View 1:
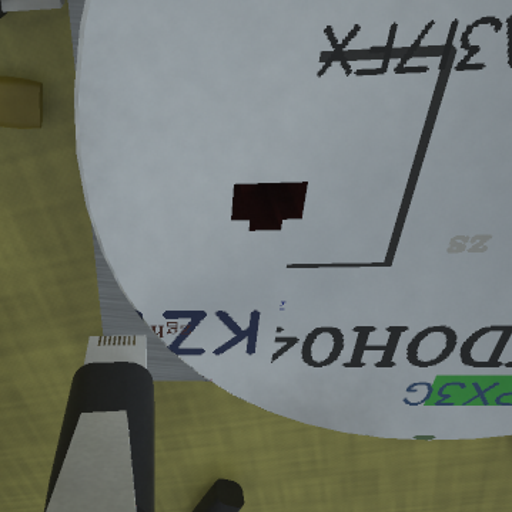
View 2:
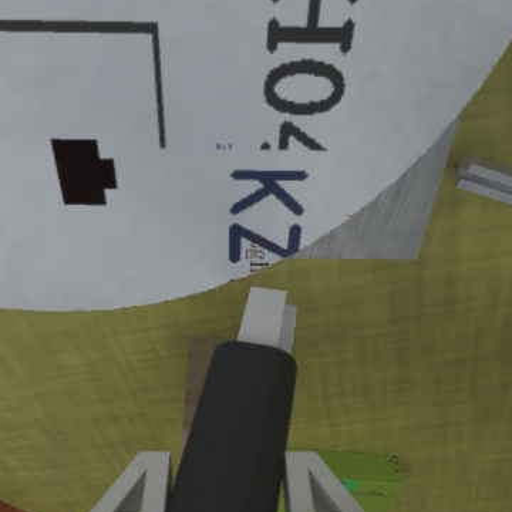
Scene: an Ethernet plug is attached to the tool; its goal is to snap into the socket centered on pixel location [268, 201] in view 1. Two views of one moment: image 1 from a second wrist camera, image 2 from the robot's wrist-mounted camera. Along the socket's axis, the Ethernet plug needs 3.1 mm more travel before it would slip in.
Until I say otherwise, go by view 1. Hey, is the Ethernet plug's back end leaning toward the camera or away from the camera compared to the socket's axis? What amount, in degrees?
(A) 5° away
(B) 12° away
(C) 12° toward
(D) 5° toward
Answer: C

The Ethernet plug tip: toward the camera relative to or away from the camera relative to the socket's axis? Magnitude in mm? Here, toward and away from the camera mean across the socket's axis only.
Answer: 29.8 mm away

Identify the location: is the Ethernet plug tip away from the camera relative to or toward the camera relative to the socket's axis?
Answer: Away

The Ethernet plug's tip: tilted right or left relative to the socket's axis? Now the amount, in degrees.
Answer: 1° left

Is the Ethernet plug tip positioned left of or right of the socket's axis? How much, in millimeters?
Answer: 30.1 mm left

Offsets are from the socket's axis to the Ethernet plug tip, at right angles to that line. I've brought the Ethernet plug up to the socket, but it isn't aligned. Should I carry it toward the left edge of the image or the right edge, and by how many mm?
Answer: The right edge, 30.1 mm
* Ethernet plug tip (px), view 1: [118, 348]
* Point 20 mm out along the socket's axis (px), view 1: [292, 269]
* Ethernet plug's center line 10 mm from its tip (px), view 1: [115, 376]
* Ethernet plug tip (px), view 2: [267, 310]
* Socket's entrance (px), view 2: [79, 173]
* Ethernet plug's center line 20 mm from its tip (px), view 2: [249, 393]
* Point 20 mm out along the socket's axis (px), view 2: [49, 250]
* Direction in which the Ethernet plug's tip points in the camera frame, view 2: [0.20, -0.63, 0.75]
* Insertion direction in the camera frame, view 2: [0.00, -0.65, 0.76]
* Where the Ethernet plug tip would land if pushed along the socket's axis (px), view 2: [266, 299]
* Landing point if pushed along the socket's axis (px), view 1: [119, 338]
